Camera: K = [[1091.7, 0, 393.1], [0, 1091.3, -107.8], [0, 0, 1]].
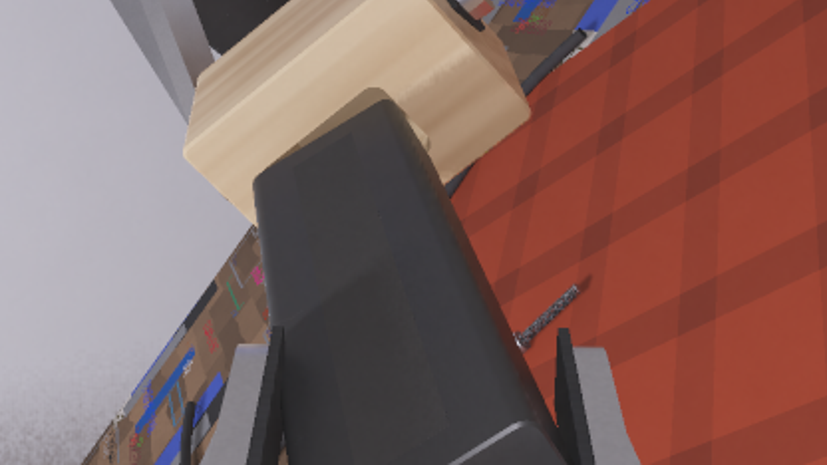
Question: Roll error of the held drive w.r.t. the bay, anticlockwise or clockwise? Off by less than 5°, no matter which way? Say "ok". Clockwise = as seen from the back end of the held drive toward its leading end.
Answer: Clockwise

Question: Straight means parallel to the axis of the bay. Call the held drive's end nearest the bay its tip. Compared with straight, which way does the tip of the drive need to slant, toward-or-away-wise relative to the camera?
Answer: Toward the camera

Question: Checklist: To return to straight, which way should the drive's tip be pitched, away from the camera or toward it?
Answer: The tip should be pitched 2.1° toward the camera.

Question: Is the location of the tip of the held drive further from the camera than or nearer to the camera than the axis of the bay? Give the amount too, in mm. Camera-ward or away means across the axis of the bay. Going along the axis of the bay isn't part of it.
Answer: Nearer, 5 mm

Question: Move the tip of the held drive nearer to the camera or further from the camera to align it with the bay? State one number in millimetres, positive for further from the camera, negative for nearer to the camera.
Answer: +5

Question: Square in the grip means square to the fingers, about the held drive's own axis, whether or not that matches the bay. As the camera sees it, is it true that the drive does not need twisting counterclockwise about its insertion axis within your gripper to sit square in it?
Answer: Yes

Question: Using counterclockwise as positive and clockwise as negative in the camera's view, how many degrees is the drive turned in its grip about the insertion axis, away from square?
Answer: +28.8°

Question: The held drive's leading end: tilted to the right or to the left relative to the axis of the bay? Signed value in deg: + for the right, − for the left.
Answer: -6.4
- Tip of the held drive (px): (343, 174)
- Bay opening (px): (345, 161)
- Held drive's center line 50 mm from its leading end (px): (398, 358)
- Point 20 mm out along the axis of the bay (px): (350, 223)
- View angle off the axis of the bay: 30.2°

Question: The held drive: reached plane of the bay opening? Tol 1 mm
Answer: No
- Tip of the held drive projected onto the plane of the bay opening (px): (341, 139)
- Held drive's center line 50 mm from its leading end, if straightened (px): (356, 376)
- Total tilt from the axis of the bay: 6.8°
